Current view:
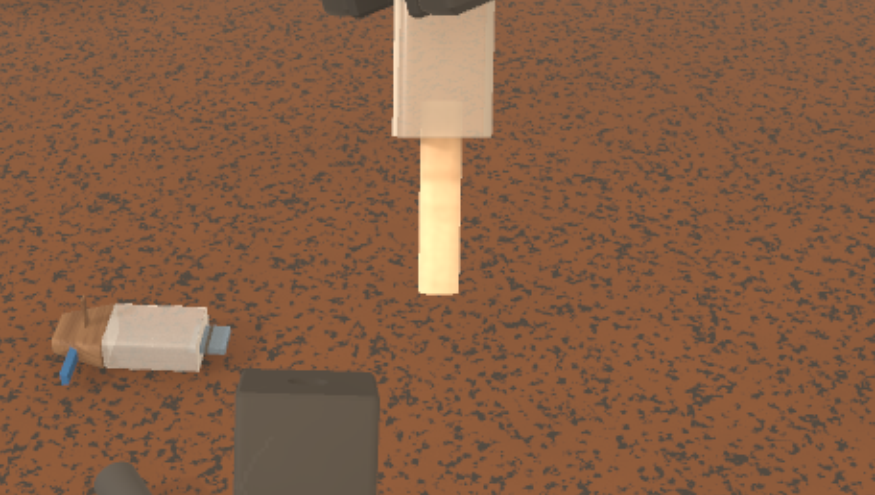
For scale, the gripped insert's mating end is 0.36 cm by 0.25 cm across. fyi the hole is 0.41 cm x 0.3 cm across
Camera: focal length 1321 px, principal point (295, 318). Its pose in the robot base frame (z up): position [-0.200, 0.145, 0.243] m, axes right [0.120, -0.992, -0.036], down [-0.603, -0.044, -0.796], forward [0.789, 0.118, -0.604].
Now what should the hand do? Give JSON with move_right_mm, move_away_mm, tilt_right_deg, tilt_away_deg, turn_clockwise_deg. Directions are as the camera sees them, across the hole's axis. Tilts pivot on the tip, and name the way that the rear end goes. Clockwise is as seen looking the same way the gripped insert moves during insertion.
{"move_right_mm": -11.9, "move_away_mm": 13.2, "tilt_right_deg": 1, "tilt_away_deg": 0, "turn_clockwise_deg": 2}

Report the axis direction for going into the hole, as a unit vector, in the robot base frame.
[-0.48, 0.00, -0.88]

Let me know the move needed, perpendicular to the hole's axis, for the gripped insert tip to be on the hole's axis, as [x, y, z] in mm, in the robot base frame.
[10.9, 12.7, -5.9]

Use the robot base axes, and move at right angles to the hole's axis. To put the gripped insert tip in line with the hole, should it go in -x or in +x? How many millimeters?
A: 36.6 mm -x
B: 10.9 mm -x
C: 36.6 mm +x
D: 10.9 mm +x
D

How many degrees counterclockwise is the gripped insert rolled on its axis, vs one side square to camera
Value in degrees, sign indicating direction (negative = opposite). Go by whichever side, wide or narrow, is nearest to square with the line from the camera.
7

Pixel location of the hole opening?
(308, 381)

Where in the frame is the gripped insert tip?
(438, 292)

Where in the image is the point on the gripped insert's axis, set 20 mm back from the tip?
(442, 61)

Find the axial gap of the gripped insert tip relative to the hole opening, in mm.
11.1 mm

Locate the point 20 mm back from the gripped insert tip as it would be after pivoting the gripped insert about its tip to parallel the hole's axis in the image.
(448, 61)

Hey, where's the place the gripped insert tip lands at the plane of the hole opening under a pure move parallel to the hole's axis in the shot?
(433, 415)

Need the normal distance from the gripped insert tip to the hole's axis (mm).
17.7 mm
